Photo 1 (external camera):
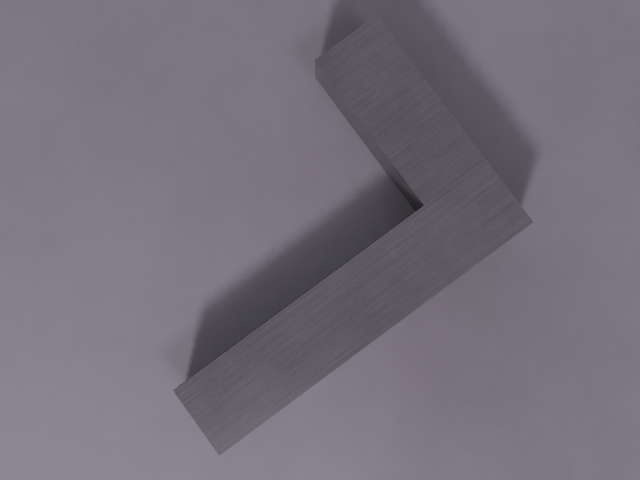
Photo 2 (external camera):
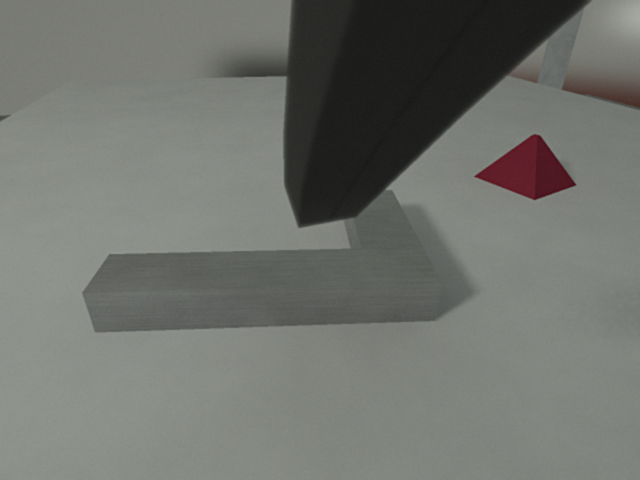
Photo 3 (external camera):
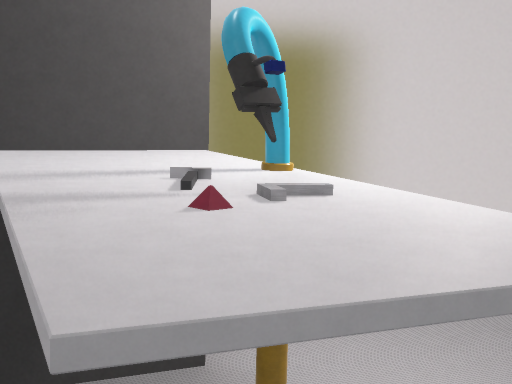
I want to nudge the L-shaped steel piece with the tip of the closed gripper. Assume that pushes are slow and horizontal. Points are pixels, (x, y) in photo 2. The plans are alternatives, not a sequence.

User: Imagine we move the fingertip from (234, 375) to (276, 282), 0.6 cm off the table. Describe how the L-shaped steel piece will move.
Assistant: It slides, and turns clockwise by about 10° (seen from above).

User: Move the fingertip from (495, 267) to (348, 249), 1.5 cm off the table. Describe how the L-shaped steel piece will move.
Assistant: It slides, and turns counterclockwise by about 5° (seen from above).

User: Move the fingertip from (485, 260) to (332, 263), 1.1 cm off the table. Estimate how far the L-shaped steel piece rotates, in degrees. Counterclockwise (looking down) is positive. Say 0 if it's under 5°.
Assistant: 0

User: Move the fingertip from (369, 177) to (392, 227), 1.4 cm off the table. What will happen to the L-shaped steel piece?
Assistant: It slides, and turns clockwise by about 15° (seen from above).

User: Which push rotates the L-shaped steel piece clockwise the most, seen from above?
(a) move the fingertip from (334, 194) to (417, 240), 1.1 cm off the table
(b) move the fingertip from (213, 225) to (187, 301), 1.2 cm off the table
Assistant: (a)

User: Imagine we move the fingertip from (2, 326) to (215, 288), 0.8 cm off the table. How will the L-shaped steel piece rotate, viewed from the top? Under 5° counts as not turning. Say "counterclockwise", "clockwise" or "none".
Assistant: none

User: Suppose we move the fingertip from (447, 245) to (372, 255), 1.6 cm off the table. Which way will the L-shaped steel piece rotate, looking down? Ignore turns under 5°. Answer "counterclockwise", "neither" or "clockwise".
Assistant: neither
